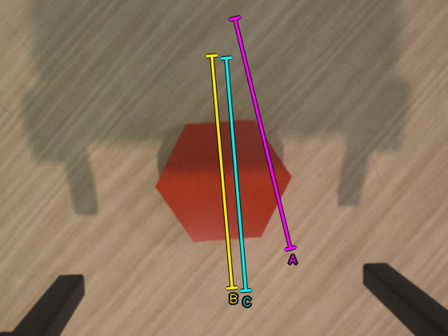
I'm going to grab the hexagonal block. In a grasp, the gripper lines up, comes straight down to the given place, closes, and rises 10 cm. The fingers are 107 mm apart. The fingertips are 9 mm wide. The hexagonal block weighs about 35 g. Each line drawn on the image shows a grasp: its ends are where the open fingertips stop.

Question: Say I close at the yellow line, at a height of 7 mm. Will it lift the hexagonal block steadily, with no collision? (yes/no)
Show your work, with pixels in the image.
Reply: Open fingertips: (211, 55) and (232, 288)
Way in: clear.
The fingers overlap it by 10 mm from their tips.
Width at the pads: 50 mm
Once gripped, the pads press on it head-on.
Weight: about 35 g
Center of mass: (222, 178), 1 mm horizontally from the middle of where it's gripped
The pads can hold that.
Answer: yes
